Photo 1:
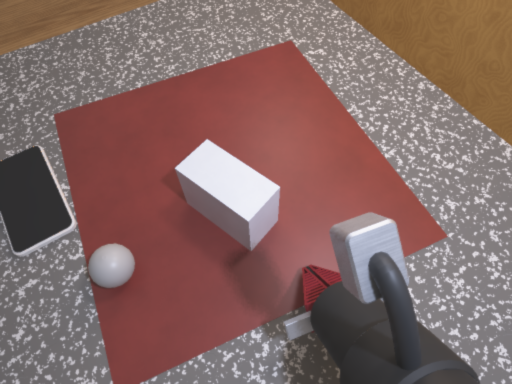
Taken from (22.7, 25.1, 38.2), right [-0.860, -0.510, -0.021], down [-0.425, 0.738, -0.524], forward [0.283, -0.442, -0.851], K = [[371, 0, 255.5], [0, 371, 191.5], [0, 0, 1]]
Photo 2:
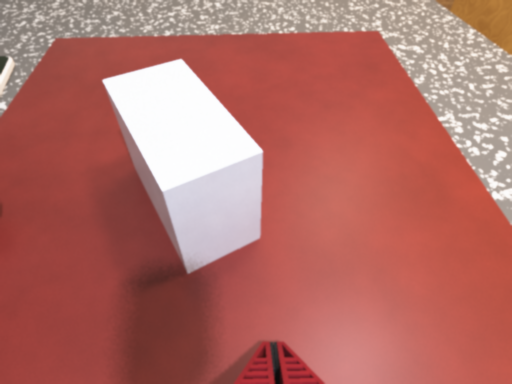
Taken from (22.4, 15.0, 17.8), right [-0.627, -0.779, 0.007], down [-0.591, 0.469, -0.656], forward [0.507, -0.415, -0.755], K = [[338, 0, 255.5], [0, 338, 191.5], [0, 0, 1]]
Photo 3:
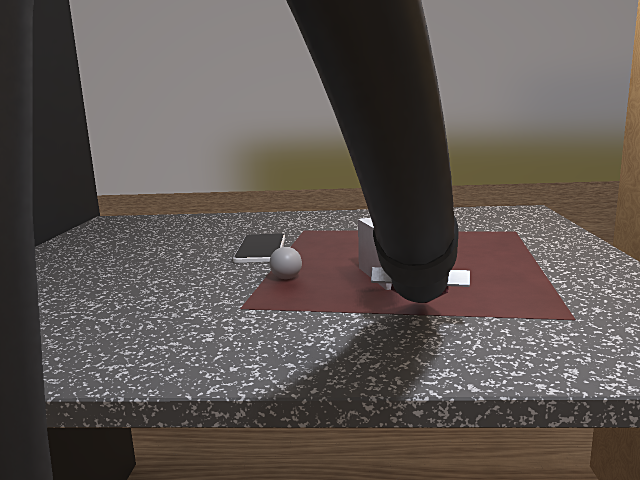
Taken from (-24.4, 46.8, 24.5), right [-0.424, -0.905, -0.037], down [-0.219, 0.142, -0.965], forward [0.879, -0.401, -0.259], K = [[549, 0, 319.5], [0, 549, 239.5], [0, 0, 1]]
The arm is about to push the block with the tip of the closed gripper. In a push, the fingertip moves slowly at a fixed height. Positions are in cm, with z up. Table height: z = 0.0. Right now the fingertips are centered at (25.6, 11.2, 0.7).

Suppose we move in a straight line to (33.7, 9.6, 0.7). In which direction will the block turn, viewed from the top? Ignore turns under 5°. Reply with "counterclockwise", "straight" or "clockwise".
straight

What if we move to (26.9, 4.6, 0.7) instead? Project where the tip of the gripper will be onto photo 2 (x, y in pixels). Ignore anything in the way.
(344, 256)

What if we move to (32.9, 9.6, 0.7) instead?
(214, 233)
